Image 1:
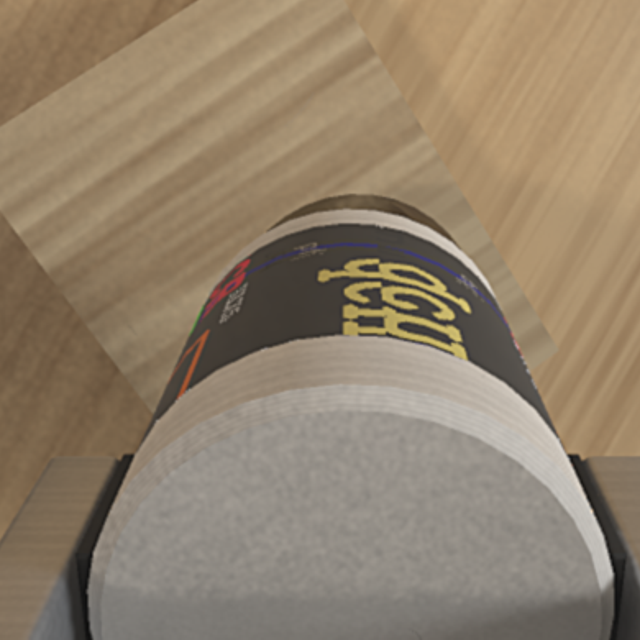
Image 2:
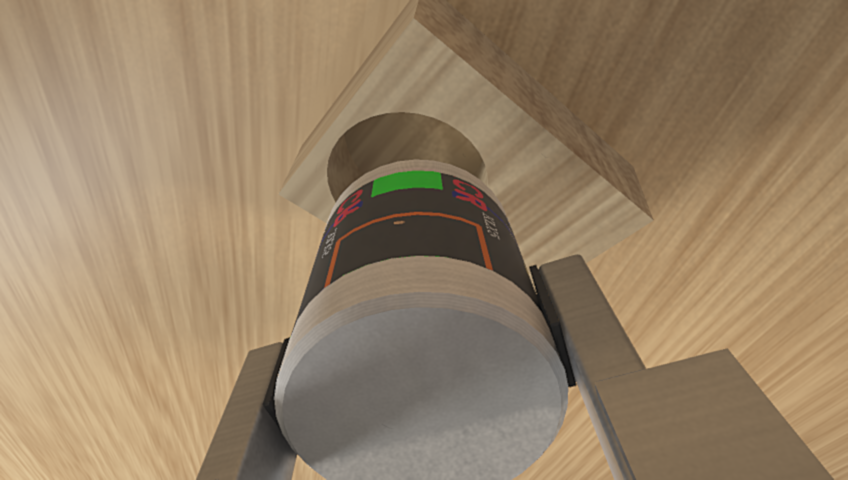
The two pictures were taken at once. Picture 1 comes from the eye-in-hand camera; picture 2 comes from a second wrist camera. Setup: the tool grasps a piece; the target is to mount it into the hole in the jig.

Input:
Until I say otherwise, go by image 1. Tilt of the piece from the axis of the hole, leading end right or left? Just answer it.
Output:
right

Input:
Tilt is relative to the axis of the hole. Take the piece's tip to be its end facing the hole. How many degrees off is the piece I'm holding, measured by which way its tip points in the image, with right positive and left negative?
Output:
10°

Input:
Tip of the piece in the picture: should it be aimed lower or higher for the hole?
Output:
lower

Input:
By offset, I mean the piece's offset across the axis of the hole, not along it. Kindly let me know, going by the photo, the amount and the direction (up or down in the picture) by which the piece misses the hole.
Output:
Up, 1.1 mm
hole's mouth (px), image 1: [356, 323]
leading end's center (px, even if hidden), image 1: [351, 355]
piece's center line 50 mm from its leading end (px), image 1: [351, 509]
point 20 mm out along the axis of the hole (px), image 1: [373, 342]
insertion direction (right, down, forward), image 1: [-0.18, -0.12, 0.98]
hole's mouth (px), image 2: [407, 185]
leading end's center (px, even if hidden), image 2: [418, 244]
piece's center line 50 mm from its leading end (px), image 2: [420, 345]
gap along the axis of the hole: 34.5 mm
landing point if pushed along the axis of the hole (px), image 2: [426, 183]
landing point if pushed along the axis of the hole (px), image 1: [325, 319]
